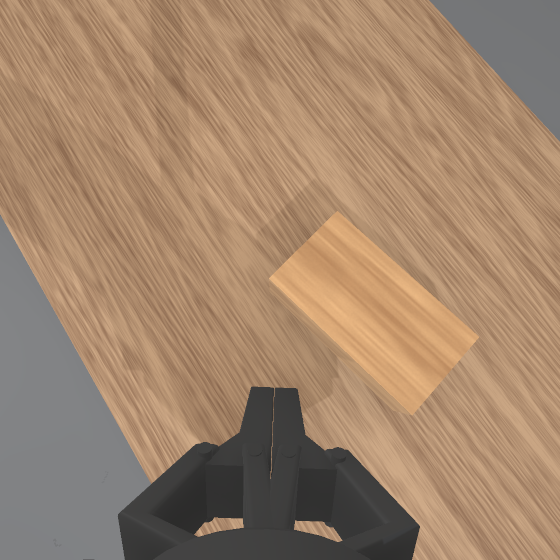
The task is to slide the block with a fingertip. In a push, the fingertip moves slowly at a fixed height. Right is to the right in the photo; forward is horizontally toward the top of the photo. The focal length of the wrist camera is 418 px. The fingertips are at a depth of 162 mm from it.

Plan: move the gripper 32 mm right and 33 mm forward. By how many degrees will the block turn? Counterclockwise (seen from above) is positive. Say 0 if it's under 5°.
0

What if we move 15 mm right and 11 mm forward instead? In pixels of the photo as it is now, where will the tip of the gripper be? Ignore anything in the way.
[312, 382]

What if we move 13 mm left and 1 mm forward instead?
[239, 409]

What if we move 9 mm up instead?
[273, 413]
